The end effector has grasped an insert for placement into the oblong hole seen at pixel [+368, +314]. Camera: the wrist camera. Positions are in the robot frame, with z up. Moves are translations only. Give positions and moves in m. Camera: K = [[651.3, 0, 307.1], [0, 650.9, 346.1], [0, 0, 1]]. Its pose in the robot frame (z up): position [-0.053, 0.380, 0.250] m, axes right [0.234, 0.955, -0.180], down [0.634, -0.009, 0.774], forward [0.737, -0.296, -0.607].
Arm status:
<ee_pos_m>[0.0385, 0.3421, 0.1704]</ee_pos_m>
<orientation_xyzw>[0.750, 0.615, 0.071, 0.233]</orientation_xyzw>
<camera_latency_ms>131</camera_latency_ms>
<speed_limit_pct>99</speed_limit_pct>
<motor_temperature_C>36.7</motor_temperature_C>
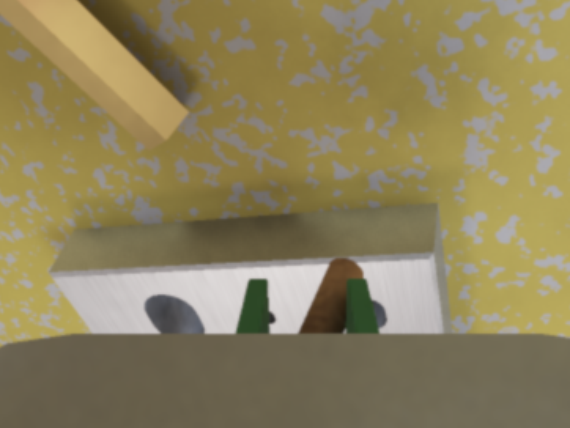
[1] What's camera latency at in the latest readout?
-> 131 ms
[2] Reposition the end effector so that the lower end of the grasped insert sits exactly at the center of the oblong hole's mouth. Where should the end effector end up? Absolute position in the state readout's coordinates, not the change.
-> [0.0637, 0.3408, 0.1590]
